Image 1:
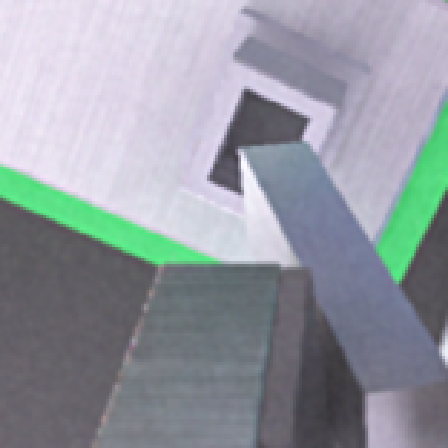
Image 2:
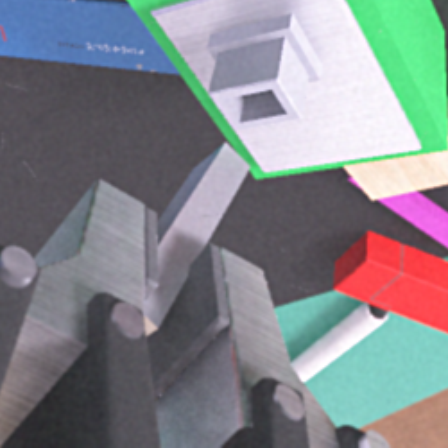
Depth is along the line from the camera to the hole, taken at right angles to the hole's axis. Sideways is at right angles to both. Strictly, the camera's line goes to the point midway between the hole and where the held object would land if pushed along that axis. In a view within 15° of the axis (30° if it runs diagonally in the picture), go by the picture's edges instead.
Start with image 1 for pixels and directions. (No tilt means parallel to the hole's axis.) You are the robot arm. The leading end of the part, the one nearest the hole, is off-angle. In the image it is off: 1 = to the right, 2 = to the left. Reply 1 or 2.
2
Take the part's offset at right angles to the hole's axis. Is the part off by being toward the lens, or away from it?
Toward the lens, 2.5 mm.
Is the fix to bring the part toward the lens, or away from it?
Away from the lens, 2.5 mm.
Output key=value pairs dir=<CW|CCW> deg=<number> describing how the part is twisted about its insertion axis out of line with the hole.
dir=CCW deg=26
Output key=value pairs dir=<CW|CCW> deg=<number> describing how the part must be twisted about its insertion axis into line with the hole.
dir=CW deg=26
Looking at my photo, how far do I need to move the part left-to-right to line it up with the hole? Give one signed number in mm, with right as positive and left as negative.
-3.8 mm
